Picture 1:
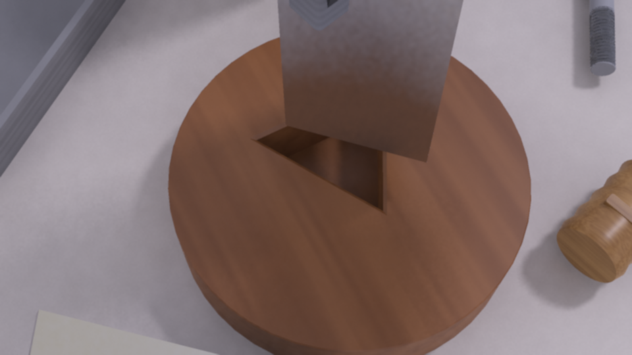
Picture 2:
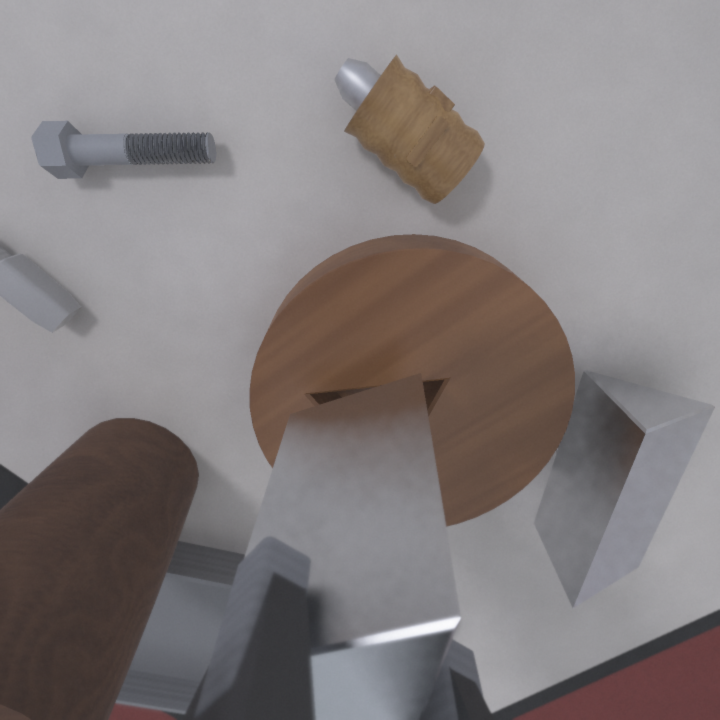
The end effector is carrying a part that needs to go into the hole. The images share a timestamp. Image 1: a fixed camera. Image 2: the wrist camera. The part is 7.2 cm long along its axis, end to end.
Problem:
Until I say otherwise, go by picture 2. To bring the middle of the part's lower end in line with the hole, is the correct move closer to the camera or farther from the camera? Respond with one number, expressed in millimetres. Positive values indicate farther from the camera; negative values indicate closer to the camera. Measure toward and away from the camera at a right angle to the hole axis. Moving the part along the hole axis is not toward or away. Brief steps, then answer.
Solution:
Picture 2: leading end at (368, 424), hole at (380, 421)
Picture 1: leading end at (366, 111), hole at (340, 141)
Let g be the gap along the axis, d the offset away from picture 2's camera, and s the offset to the right in picture 2
s ≈ -3.9 mm
In picture 2 it looks 0.5 mm out along the axis: 0.54 g + 0.84 d + 0.02 s = 0.5
In picture 1 it looks 6.4 mm across the axis (right is positive): -1.0 d - 0.01 s = 6.4
Solving: g = 11.0 mm, d = -6.4 mm
So: 6.4

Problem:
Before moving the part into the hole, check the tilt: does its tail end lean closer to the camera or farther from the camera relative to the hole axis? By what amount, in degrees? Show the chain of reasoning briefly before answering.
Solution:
Leading end at (368, 424)
50 mm back along its center line: (361, 570)
If it were straight, that would be at (373, 567)
The difference has a component of 3.2 px farther from the camera
At about 3.73 px/mm, that's 3.2 / 3.73 = 0.9 mm
Its tail end leans asin(0.9 / 50) = 1° that way, so its leading end points closer to the camera
So: farther, 1°

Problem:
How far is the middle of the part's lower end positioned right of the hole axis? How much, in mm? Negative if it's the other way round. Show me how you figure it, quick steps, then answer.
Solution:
Leading end at (368, 424), hole at (380, 421)
Gap along the axis ≈ 11.1 mm
Pushed straight in, it lands at (367, 404)
Its miss has a component of 12.3 px left
Scale that way ≈ 3.2 px/mm
Offset = 12.3 / 3.2 = 3.8 mm
So: -3.8

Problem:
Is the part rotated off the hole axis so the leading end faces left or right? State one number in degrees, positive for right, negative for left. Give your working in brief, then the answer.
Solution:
Leading end at (368, 424)
50 mm back along its center line: (361, 570)
If it were straight, that would be at (373, 567)
The difference has a component of 12.1 px left
At about 5.19 px/mm, that's 12.1 / 5.19 = 2.3 mm
Its tail end leans asin(2.3 / 50) = 3° that way, so its leading end points right
So: 3

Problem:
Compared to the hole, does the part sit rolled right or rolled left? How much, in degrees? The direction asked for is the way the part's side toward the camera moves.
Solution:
left, 14°

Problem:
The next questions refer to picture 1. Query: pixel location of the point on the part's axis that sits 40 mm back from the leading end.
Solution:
(375, 16)

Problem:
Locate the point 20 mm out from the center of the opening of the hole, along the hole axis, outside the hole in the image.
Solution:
(343, 104)

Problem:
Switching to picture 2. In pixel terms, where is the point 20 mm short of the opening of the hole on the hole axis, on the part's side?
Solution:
(384, 461)

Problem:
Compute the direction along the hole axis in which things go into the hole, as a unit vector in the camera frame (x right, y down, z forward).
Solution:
[0.00, -0.42, 0.91]

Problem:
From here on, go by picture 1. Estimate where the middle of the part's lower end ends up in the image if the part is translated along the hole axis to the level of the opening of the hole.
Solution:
(364, 131)

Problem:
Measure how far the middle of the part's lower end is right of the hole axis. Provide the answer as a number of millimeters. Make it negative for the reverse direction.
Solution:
6.3
